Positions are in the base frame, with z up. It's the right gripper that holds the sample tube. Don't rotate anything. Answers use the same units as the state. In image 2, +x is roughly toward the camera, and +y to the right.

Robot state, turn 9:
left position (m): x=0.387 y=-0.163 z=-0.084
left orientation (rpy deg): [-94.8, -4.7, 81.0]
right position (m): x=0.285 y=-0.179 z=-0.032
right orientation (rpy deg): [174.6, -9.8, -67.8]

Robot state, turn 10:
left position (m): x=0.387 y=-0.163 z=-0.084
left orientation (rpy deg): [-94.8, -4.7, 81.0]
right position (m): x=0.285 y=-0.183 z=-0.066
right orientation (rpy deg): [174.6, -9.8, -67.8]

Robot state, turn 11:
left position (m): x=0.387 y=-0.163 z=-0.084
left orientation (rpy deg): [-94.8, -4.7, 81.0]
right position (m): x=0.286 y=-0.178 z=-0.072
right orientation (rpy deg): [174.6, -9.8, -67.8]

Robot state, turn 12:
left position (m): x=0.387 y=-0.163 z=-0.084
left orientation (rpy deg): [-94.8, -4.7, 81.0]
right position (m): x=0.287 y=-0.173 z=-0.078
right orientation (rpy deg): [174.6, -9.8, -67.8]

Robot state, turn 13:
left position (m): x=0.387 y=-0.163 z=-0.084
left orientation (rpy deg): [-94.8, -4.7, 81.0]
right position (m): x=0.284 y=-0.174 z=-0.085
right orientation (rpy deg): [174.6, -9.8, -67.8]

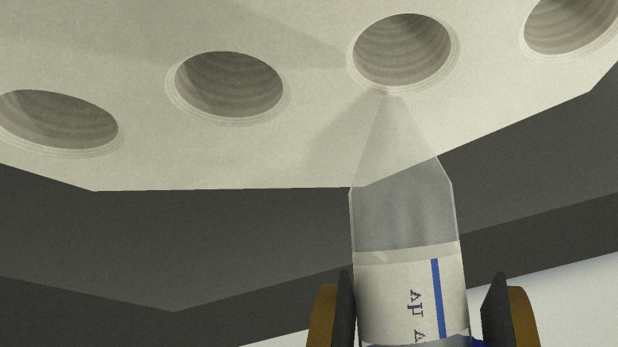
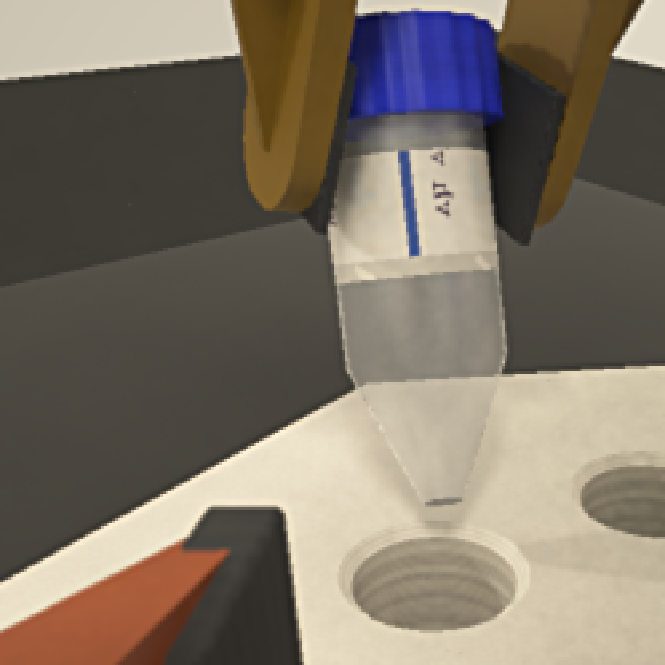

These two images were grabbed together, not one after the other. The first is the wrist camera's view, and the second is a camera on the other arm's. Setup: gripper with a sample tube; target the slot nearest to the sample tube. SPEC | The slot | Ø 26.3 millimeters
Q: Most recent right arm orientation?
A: [174.6, -9.8, -67.8]

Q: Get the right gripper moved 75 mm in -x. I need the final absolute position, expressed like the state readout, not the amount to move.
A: x=0.209 y=-0.174 z=-0.085

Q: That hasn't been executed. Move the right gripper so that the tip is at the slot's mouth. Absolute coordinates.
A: x=0.292 y=-0.176 z=-0.093
